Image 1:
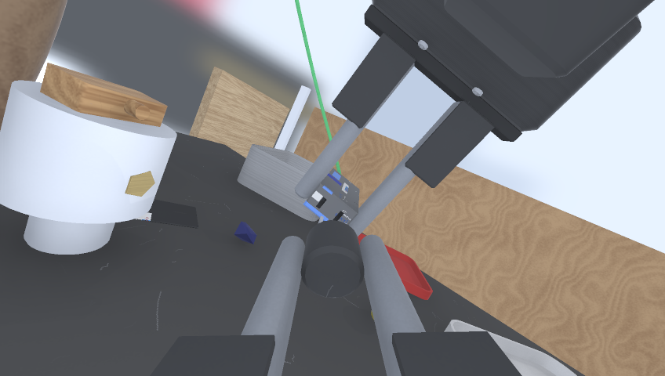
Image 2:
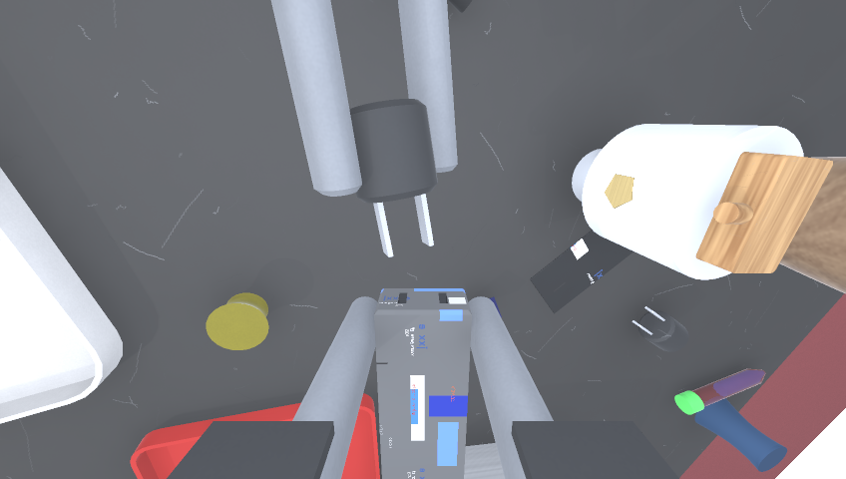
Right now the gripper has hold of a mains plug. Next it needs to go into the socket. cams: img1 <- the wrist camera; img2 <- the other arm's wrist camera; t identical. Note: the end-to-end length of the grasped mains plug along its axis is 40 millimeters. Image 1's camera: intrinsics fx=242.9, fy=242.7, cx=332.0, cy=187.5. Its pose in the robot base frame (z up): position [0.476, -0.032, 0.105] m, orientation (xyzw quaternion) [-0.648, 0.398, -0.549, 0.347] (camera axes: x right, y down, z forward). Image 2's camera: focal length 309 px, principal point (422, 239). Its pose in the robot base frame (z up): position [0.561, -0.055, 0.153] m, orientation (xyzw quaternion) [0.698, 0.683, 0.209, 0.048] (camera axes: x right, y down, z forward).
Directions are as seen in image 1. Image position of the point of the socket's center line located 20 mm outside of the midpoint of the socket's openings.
(324, 221)

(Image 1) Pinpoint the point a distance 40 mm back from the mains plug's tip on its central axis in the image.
(332, 275)

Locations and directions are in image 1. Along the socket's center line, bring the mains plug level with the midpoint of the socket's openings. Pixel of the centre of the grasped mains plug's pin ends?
(335, 214)

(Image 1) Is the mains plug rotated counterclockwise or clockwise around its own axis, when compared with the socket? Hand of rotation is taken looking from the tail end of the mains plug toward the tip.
counterclockwise

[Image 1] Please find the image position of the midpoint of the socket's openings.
(329, 209)

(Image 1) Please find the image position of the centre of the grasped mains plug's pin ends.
(332, 224)

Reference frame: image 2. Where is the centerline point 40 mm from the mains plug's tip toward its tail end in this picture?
(382, 108)

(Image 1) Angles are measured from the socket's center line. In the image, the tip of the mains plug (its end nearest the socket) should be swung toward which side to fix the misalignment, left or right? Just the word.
right

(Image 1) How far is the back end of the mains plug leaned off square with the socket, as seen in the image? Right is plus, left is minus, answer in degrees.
9°

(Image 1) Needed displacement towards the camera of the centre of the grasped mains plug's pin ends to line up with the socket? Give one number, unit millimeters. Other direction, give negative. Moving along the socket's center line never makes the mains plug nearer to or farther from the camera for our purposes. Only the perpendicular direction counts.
2

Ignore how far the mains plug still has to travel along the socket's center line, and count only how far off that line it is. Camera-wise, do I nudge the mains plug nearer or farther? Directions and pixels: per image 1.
nearer

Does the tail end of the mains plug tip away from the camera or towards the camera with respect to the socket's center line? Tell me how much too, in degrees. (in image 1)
away, 3 deg

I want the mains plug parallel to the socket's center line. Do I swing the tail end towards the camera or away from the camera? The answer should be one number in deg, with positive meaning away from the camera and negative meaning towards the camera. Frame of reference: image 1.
-3

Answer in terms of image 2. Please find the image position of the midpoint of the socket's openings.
(422, 298)

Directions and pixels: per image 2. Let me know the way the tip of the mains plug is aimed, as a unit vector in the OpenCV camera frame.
[0.16, 0.95, 0.27]

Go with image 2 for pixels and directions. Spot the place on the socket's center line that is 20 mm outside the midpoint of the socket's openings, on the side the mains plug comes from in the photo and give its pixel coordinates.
(422, 236)

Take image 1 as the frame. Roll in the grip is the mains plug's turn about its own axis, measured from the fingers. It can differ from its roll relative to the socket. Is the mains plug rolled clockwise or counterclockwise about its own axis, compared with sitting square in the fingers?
clockwise

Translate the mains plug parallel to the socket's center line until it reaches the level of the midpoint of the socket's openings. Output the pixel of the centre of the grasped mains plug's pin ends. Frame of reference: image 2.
(409, 297)

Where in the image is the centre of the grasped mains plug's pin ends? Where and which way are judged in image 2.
(408, 249)

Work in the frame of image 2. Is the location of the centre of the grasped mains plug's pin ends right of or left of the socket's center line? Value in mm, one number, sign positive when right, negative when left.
-4
